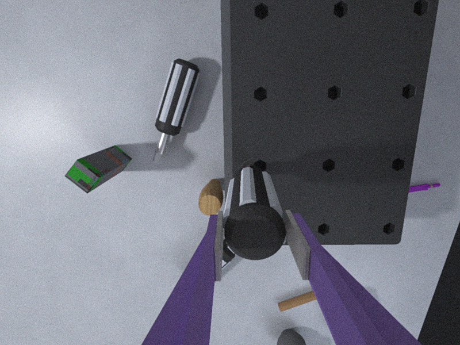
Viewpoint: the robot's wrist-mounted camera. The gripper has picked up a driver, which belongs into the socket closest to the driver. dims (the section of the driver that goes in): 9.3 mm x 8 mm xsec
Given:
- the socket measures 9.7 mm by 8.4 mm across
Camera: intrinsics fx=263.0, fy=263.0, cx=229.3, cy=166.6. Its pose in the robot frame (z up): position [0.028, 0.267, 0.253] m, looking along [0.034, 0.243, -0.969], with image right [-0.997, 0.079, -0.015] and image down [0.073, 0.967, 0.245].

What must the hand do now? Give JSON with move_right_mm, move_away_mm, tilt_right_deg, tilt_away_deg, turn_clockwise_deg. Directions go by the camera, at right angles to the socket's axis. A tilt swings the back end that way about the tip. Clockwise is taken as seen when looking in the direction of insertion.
{"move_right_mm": 7.7, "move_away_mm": 0.1, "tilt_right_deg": 2, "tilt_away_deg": 1, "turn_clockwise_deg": 6}

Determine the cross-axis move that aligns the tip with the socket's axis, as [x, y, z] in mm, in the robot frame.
[-7.5, -1.7, 0.0]

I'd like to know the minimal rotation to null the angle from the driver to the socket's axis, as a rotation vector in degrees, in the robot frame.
[0, -2, 0]

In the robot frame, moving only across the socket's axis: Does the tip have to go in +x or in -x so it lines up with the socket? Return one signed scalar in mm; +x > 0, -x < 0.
-7.5

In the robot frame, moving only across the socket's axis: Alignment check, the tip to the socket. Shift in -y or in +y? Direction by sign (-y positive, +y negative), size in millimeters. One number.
1.7

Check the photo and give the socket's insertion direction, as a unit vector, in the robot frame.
[0.00, 0.00, -1.00]
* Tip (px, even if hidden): (250,170)
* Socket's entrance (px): (260,166)
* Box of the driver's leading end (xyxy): [245, 165, 255, 175]
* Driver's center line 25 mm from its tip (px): (250,180)
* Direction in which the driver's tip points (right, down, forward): [0.06, -0.25, 0.97]
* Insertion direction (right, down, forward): [0.02, -0.25, 0.97]
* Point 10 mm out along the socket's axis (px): (261,169)

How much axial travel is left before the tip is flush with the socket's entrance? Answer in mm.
Can't tell exactly at this size: probably 0 to 15 mm. A closer look would help.
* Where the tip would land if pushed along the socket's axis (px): (249,169)
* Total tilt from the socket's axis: 2°
